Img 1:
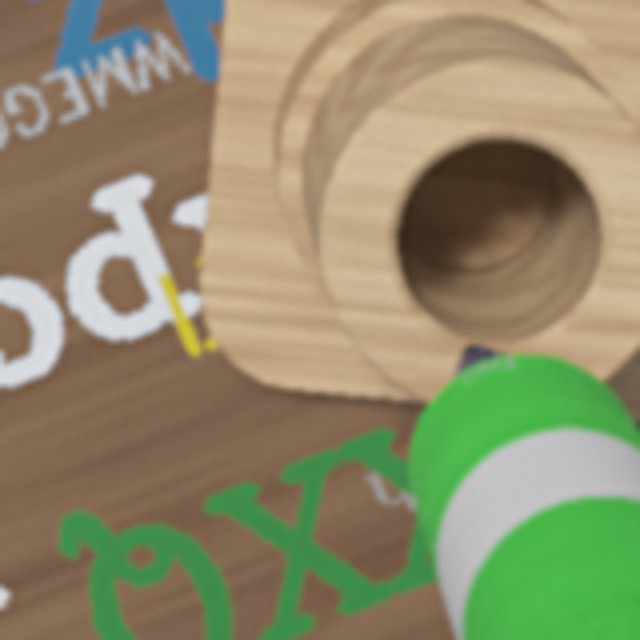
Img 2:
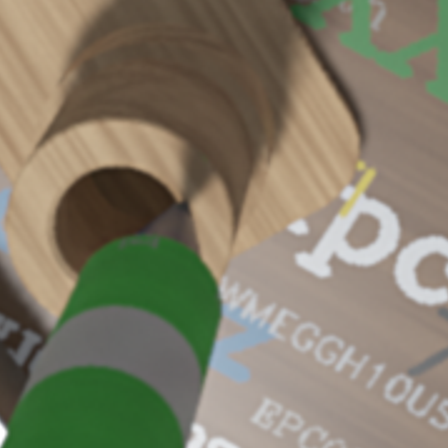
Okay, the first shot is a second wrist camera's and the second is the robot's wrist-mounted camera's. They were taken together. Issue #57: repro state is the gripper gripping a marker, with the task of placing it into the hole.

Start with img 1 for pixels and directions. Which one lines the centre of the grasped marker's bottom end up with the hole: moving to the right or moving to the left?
right
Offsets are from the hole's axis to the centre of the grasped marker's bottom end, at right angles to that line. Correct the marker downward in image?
No
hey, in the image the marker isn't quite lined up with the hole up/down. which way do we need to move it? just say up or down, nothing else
up
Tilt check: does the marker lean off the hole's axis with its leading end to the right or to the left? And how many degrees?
0°
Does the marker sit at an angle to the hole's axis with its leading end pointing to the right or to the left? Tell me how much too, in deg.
0°
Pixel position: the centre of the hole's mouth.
(501, 242)
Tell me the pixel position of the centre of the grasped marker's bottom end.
(472, 353)
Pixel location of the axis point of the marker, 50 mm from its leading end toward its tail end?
(551, 524)
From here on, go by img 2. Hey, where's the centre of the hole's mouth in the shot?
(117, 230)
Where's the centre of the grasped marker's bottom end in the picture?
(183, 206)
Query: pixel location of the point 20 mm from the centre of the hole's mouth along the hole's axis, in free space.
(94, 284)
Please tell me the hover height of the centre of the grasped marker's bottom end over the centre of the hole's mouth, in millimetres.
1.0 mm
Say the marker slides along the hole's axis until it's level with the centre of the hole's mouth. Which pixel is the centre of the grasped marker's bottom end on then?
(184, 203)
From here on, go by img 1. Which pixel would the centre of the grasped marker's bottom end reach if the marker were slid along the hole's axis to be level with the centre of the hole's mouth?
(471, 350)
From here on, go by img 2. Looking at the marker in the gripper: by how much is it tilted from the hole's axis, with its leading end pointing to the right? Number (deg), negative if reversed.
0
